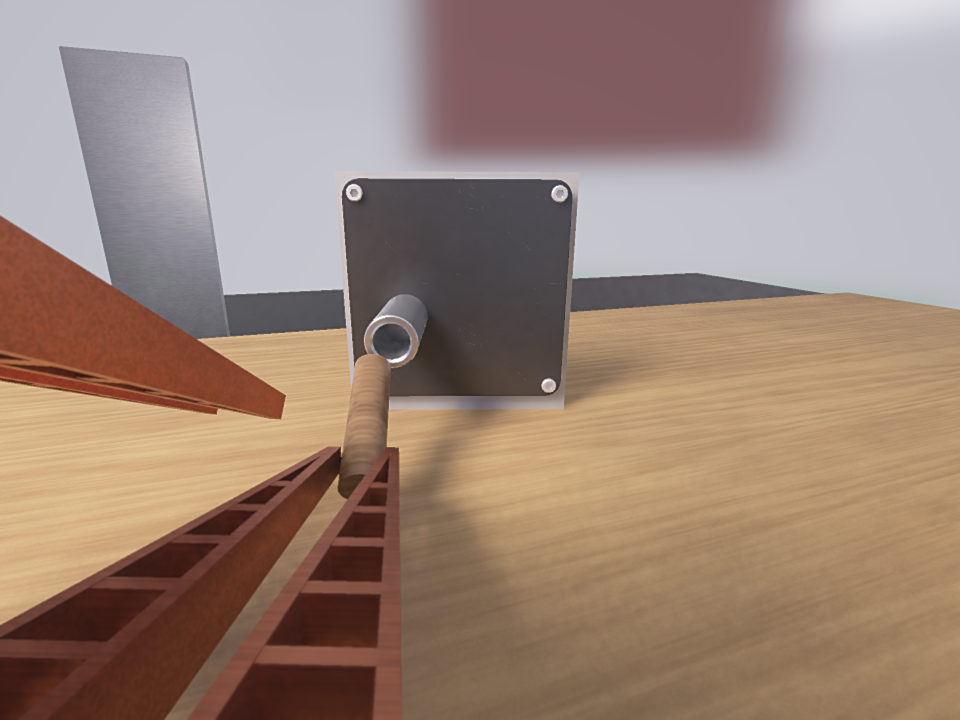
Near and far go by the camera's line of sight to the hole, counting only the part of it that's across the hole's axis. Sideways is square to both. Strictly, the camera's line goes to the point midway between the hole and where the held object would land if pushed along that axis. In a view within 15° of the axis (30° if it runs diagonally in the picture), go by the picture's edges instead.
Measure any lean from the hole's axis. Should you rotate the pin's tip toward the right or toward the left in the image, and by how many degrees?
Toward the right, 15°
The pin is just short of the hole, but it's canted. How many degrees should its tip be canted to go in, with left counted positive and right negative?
-15°
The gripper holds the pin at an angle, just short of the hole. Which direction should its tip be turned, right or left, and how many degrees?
Right, 15 degrees
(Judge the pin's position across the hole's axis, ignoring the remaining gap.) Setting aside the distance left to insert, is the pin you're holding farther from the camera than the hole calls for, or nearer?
Farther
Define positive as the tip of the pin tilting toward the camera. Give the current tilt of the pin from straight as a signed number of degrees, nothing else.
17
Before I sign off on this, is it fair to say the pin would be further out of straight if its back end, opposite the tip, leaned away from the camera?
Yes
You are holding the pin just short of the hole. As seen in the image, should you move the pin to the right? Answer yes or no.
Yes
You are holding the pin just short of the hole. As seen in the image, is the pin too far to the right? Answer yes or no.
No
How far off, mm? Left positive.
1.1 mm
